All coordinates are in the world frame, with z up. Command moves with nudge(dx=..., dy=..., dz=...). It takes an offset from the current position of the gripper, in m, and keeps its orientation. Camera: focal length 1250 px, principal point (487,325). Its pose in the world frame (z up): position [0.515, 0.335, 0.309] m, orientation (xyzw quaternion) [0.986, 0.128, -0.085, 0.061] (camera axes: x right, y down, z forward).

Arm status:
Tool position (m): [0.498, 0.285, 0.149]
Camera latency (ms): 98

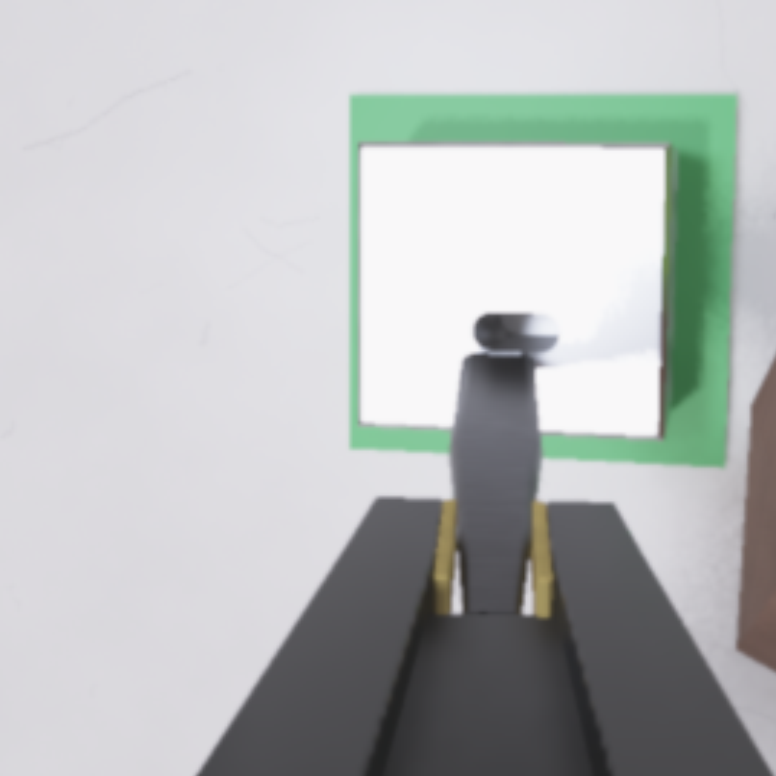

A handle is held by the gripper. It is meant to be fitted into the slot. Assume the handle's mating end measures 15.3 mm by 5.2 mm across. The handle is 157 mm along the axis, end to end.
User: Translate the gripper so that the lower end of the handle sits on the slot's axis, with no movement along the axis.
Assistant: nudge(dx=0.002, dy=0.006, dz=0.000)
